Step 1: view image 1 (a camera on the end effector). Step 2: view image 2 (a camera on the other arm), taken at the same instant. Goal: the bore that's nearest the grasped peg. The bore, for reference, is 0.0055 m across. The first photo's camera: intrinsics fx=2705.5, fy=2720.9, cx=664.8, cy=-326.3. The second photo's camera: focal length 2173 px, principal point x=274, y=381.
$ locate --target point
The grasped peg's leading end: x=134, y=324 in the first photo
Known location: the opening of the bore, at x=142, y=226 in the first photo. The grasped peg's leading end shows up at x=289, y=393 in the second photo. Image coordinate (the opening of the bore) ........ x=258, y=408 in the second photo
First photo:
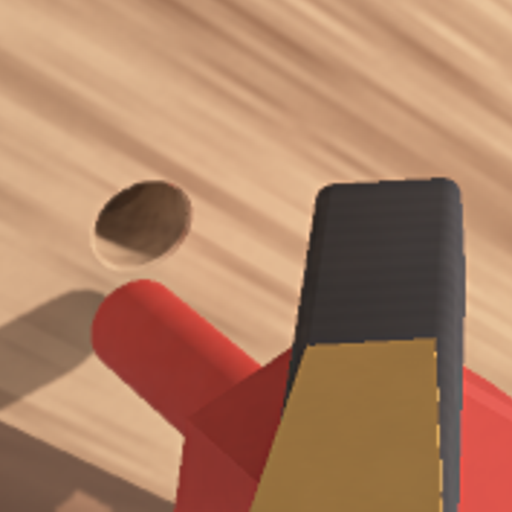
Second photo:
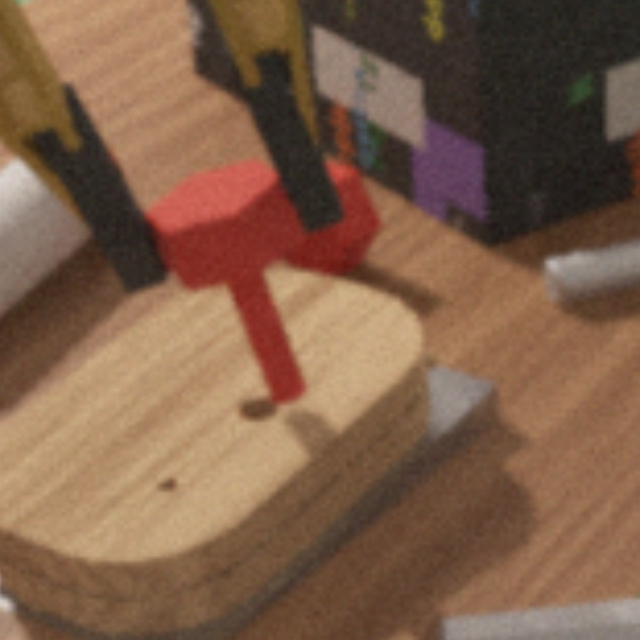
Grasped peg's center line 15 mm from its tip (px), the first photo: x=259, y=433
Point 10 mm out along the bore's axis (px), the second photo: x=248, y=348
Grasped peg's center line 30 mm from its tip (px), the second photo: x=215, y=202
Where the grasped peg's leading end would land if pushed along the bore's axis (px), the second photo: x=292, y=409
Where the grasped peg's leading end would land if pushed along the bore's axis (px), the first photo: x=119, y=299
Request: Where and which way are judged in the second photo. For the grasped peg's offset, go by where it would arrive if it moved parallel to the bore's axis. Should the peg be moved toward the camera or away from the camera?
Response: away from the camera
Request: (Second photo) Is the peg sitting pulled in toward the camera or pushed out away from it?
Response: Pulled in toward the camera, 1 mm.
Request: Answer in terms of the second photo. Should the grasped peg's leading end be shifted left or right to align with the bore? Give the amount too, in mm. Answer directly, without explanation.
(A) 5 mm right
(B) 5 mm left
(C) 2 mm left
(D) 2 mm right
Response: B
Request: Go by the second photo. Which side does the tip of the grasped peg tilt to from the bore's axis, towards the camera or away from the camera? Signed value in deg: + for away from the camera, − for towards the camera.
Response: -6
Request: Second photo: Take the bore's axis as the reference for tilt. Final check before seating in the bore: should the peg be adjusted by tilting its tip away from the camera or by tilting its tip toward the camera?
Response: It should be adjusted by tilting its tip 6° away from the camera.
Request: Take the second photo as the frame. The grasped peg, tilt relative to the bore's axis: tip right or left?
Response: Right
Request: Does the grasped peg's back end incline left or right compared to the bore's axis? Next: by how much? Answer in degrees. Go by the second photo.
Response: Left, 11 degrees
